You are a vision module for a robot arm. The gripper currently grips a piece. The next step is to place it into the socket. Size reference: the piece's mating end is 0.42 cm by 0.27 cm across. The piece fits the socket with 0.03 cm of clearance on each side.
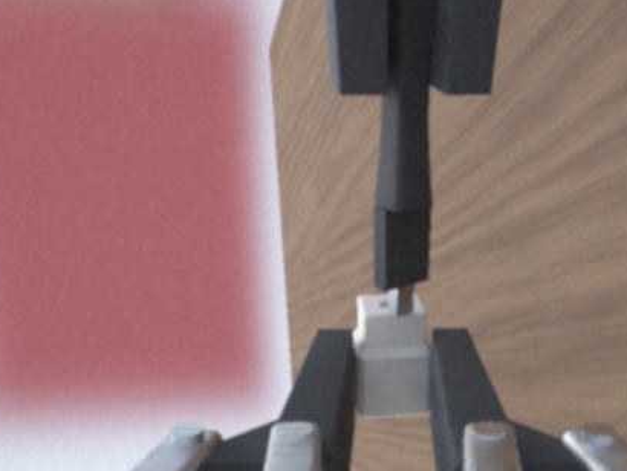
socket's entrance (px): [391, 303]
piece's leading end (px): [401, 312]
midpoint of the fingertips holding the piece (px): [405, 87]
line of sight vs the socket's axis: 68°
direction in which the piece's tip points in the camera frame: [-0.01, 0.87, 0.50]
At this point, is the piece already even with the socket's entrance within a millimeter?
yes
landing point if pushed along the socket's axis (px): [401, 313]
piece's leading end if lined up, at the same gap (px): [391, 303]
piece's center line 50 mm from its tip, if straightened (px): [406, 31]
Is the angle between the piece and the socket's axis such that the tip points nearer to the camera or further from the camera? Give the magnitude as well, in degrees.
0°
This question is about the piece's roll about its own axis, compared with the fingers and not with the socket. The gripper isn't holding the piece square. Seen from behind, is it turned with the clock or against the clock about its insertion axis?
It's turned against the clock.
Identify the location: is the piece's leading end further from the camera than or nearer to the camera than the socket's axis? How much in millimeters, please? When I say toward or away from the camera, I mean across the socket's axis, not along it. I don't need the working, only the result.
nearer, 5 mm
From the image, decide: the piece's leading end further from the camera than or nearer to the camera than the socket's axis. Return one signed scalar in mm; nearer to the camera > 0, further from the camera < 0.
5
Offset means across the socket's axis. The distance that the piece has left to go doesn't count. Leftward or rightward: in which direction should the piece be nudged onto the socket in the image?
Leftward
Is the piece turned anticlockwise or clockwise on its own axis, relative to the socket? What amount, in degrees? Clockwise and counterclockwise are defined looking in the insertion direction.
Can't tell exactly from this view: probably between 16° anticlockwise and 50° anticlockwise. A closer look or another angle would help.
